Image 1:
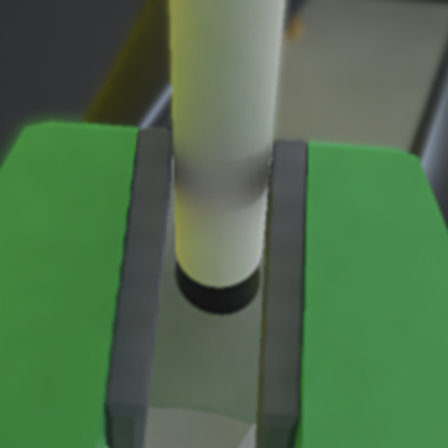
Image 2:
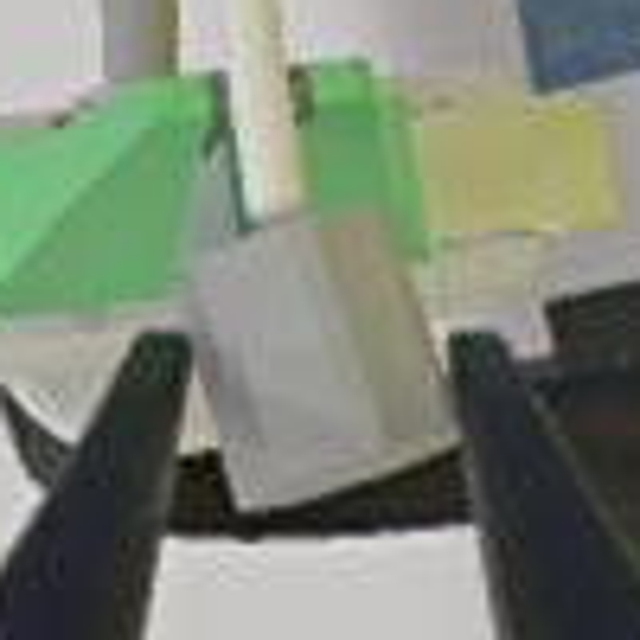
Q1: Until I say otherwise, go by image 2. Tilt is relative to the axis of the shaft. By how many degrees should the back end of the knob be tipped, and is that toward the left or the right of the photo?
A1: 9.8°, toward the left.
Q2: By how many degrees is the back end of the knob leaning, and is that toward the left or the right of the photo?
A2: 9.8°, toward the right.
